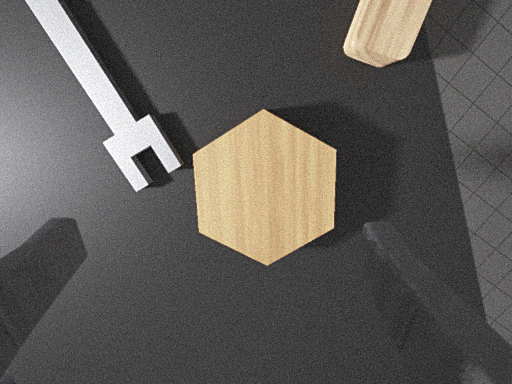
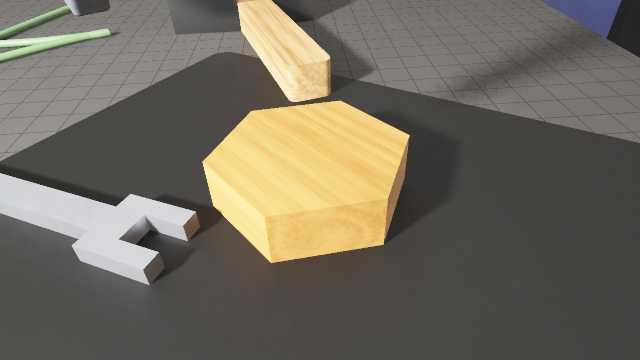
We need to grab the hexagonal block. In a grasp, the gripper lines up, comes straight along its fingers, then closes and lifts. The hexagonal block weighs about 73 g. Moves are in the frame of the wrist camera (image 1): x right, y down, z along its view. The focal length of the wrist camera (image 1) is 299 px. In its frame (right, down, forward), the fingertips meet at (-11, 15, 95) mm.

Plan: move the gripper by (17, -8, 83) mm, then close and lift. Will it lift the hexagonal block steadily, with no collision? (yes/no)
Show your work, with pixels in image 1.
Open fingertips: (192, 203) and (340, 205)
Their height above the table: 13 mm
Way in: clear.
The fingers overlap it by 13 mm from their tips.
Width at the pads: 76 mm
Once gripped, the pads press on it head-on.
Weight: about 73 g
Center of mass: (264, 187)
The pads can hold that.
Answer: yes

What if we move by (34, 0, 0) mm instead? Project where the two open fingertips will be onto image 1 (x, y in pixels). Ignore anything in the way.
(191, 237) and (467, 241)

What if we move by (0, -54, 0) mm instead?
(82, 66) and (359, 71)

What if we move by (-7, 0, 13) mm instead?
(83, 232) and (326, 235)
